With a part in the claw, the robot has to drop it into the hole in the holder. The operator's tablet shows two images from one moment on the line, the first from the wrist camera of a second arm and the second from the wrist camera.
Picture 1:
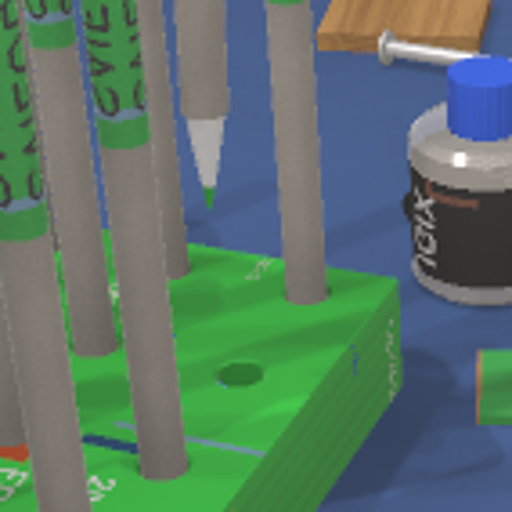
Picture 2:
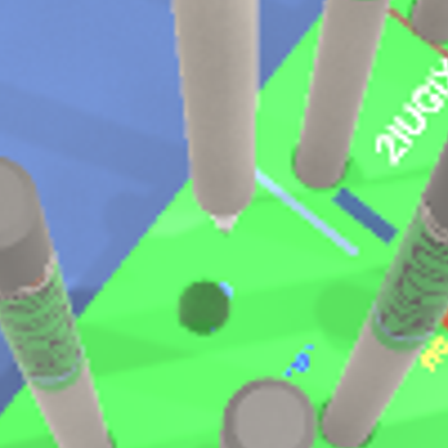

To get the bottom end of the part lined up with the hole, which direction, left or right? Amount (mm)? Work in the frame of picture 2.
left, 2.7 mm
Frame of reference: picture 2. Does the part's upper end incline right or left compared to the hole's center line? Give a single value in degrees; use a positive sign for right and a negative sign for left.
-2
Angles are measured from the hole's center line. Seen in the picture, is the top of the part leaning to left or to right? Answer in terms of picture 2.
left
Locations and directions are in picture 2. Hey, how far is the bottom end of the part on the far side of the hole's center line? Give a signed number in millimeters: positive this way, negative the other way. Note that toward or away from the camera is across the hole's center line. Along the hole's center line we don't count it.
0.5
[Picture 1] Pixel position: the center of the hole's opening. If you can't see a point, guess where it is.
[240, 372]
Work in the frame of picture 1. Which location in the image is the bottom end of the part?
[209, 207]
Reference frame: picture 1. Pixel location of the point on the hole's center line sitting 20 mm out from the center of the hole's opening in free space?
[231, 274]
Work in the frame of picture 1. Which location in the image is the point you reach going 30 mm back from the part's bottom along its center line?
[201, 37]
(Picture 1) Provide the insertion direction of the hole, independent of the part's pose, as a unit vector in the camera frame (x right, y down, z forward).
[0.03, 0.84, 0.54]
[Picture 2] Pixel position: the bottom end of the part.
[226, 233]
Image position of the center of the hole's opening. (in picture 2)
[203, 306]
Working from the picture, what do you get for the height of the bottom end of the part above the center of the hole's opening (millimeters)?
33.4 mm
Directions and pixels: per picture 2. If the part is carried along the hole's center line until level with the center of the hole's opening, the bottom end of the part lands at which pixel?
[220, 303]
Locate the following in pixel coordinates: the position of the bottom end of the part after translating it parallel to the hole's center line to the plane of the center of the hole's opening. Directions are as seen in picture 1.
[225, 376]
